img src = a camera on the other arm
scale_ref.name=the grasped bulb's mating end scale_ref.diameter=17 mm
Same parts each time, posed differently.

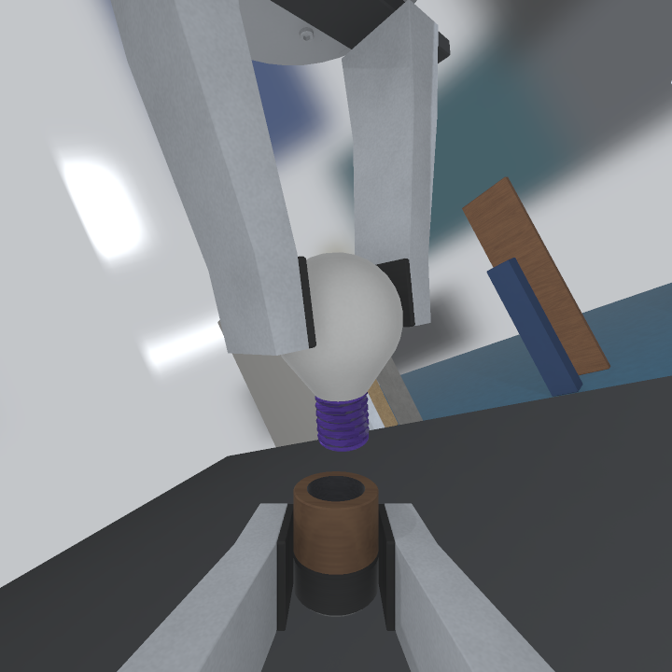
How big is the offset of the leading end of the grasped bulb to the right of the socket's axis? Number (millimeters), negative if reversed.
2.4
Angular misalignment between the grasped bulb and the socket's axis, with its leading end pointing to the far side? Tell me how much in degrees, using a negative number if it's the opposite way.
15
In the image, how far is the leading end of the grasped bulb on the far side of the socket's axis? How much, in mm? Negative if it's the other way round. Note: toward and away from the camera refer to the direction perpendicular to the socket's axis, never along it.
4.1
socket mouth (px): (336, 487)

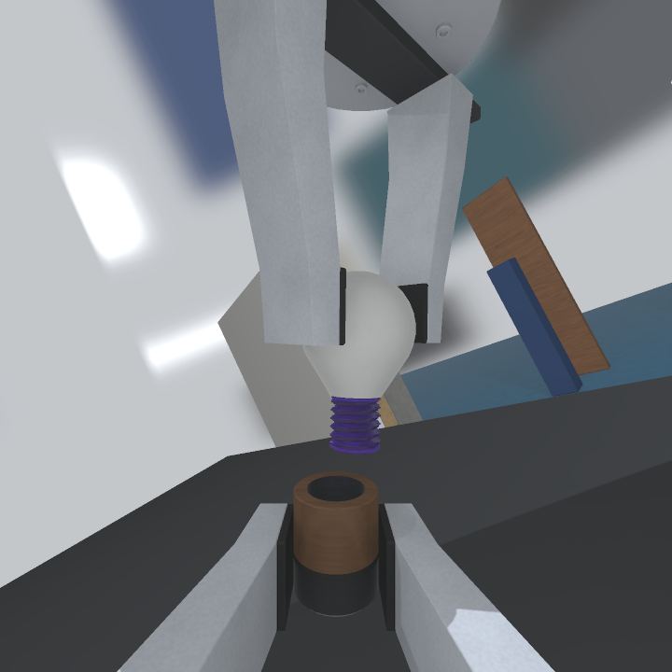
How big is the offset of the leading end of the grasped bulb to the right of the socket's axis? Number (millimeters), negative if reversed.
6.0
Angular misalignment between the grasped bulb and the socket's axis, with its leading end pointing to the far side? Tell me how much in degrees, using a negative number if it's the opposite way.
-4
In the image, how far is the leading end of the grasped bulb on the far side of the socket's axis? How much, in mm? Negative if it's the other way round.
5.9
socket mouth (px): (336, 487)

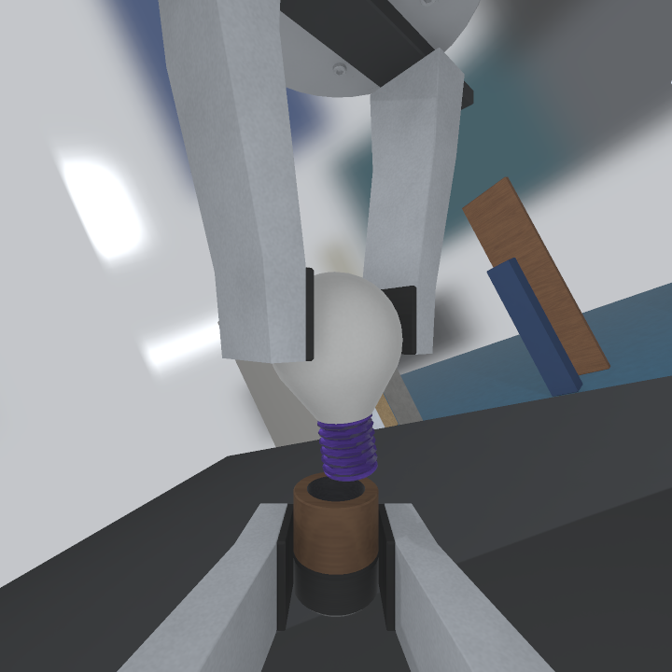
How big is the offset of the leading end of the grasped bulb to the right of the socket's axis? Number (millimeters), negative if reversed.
4.5
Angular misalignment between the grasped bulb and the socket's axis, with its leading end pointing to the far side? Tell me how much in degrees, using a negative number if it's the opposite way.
6
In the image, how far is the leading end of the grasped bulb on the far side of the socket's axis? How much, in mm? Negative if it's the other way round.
-3.6
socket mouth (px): (336, 487)

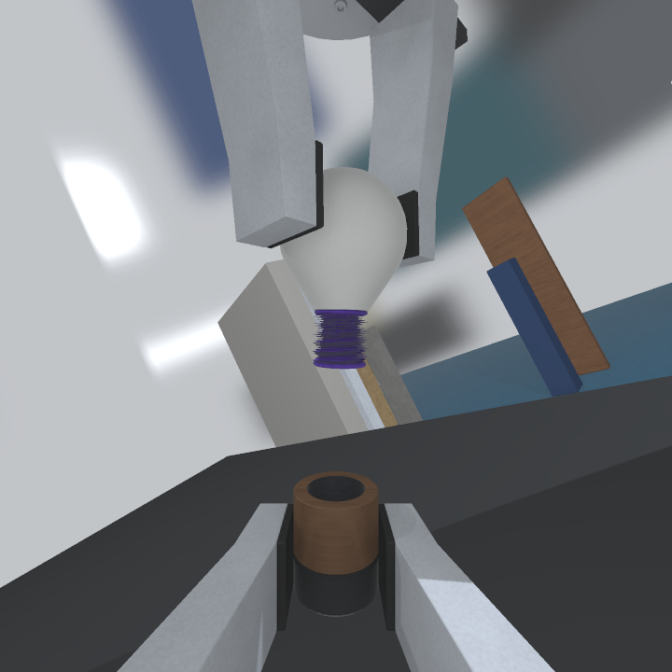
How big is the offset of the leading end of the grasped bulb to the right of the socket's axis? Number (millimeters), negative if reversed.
1.1
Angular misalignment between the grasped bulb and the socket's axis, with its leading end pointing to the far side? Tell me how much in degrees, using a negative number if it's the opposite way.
2
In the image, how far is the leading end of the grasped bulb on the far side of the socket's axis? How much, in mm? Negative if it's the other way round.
-1.2
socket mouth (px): (336, 487)
